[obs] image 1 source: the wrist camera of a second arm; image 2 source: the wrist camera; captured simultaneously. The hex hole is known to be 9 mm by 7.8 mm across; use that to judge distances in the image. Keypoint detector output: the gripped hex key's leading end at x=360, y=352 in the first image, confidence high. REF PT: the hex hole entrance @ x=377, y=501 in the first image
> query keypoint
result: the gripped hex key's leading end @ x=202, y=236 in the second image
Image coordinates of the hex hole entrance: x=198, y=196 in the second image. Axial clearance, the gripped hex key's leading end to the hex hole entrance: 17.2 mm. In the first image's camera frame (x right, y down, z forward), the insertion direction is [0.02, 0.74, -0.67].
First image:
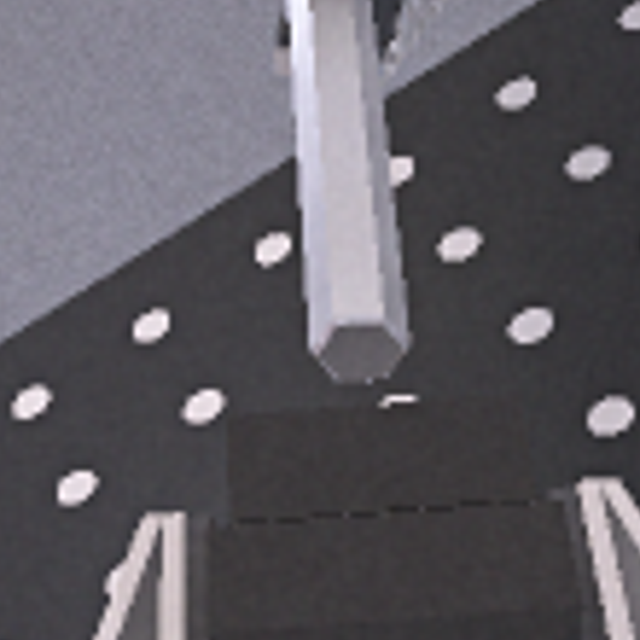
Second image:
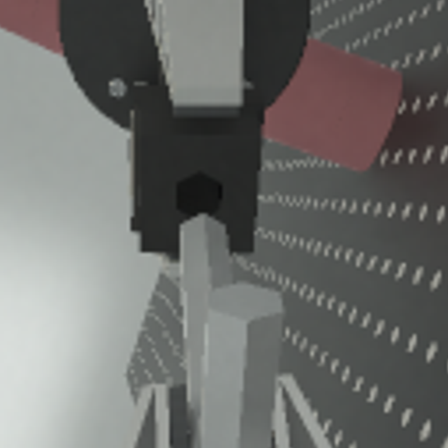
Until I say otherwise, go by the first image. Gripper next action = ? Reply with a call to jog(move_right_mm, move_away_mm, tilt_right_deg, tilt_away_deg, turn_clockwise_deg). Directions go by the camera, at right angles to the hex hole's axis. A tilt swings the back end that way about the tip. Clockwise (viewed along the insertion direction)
jog(0.2, 0.2, 0, 0, 0)

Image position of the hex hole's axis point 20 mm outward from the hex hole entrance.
x=360, y=331

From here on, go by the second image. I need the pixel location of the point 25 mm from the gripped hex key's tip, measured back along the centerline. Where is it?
x=208, y=308

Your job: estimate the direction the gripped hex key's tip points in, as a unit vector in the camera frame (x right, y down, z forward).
[0.02, -0.55, 0.83]

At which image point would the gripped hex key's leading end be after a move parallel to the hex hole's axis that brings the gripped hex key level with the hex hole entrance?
x=198, y=195

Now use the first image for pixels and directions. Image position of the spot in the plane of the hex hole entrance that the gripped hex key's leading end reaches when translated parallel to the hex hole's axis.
x=374, y=500

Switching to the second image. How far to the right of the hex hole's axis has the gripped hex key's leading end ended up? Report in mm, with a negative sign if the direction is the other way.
0
